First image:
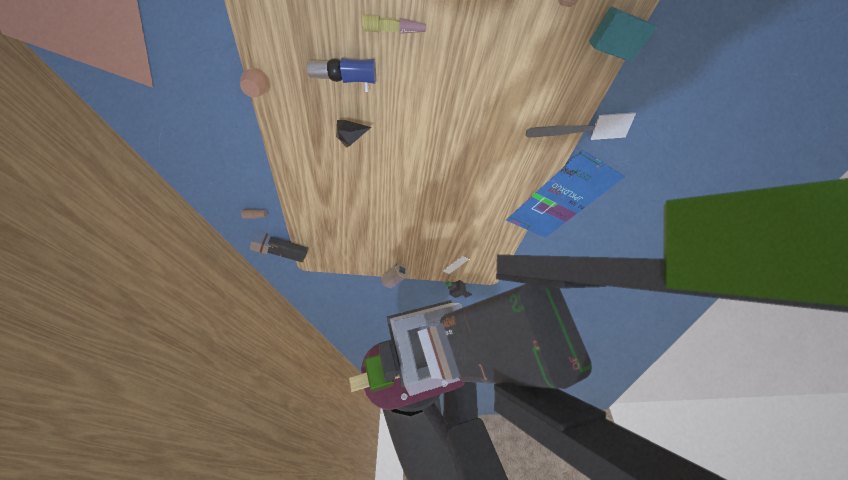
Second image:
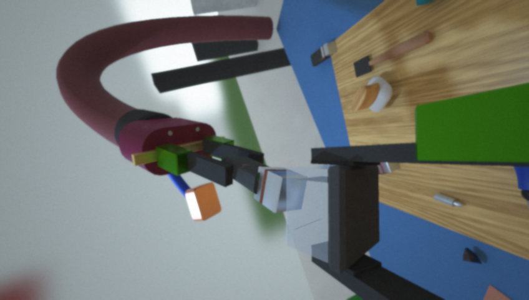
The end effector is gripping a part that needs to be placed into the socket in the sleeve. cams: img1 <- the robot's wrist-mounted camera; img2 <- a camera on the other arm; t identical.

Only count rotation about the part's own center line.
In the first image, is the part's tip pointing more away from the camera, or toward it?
away
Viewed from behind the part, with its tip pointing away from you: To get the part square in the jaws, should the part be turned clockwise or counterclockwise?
clockwise
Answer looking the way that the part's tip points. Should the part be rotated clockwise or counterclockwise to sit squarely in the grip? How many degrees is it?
clockwise, 14 degrees
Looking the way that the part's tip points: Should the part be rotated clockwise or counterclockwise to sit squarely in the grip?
clockwise
